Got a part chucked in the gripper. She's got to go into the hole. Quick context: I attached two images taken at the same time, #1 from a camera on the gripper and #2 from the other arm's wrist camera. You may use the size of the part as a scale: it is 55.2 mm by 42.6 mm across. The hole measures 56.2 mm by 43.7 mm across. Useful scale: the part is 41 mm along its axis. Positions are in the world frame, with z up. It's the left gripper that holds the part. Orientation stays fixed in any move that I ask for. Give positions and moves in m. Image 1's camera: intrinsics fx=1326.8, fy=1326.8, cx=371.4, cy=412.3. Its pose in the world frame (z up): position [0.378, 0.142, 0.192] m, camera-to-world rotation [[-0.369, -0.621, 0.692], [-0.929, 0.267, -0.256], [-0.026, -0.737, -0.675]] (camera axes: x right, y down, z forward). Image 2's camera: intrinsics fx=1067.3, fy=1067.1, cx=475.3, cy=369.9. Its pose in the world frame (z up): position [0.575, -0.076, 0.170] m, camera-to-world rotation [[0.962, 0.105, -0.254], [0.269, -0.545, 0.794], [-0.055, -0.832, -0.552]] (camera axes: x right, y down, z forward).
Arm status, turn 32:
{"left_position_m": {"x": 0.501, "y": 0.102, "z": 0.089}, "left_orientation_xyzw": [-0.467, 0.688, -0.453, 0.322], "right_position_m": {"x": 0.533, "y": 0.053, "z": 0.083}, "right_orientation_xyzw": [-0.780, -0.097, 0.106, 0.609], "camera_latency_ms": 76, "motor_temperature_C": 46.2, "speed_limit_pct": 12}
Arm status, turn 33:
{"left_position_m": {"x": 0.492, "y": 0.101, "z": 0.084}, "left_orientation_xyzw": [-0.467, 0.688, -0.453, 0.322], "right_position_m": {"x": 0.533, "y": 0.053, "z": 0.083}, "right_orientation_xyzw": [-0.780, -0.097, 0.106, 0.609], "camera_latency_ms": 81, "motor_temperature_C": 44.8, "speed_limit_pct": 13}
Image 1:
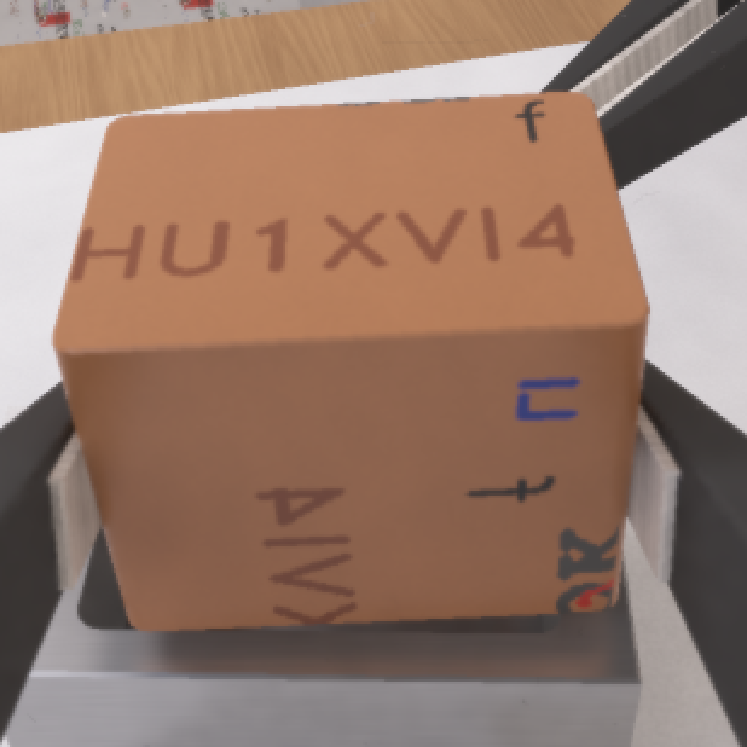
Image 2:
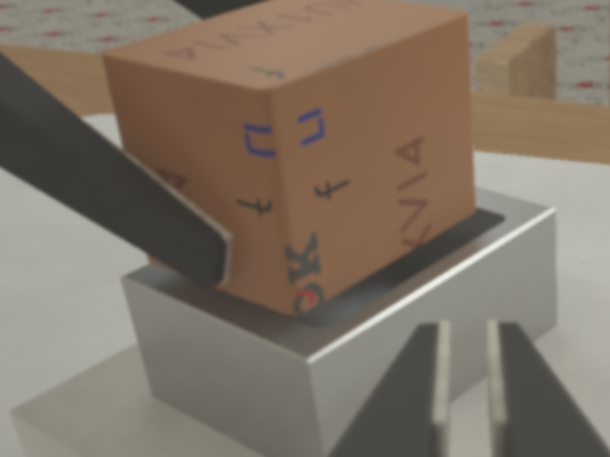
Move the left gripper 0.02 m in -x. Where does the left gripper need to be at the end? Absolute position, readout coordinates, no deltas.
{"x": 0.472, "y": 0.101, "z": 0.084}

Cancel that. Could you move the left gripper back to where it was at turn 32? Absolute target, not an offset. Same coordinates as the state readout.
{"x": 0.501, "y": 0.102, "z": 0.089}

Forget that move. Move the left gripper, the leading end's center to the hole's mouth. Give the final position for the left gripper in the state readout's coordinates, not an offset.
{"x": 0.496, "y": 0.105, "z": 0.081}
